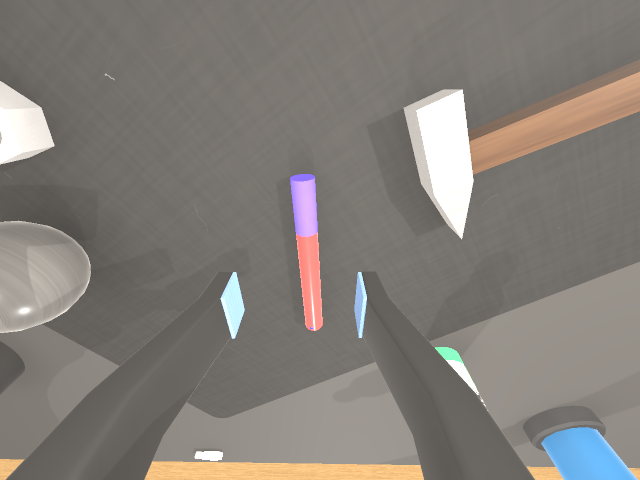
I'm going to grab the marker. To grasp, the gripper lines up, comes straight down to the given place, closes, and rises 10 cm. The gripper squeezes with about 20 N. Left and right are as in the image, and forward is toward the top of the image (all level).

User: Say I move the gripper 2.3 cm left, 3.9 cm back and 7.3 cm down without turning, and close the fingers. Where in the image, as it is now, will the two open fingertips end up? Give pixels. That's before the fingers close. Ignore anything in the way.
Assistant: (245, 264) and (311, 264)

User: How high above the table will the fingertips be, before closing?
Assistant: 1.0 cm

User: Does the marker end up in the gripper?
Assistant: No

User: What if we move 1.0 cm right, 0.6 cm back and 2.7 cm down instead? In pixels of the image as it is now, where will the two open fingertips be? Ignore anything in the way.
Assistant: (274, 265) and (367, 265)

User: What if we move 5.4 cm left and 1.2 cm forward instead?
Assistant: (109, 270) and (230, 270)
